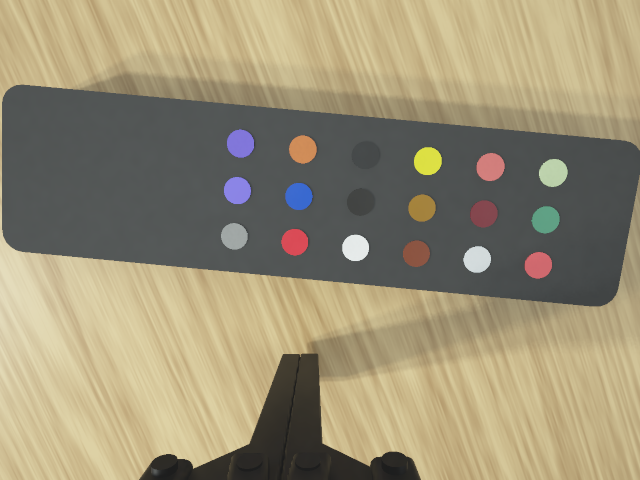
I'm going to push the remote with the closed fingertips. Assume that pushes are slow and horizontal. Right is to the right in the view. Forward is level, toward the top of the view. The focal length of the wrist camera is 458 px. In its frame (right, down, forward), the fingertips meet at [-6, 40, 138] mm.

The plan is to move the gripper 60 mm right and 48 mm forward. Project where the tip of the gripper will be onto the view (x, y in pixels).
[511, 214]

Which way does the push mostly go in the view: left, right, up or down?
right

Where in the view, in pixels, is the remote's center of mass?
[315, 196]

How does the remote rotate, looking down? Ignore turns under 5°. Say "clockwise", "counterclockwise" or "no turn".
counterclockwise

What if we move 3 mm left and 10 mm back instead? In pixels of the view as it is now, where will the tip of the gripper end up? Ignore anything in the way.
[292, 406]

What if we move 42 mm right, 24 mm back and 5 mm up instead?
[442, 461]

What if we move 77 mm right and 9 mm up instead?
[576, 389]
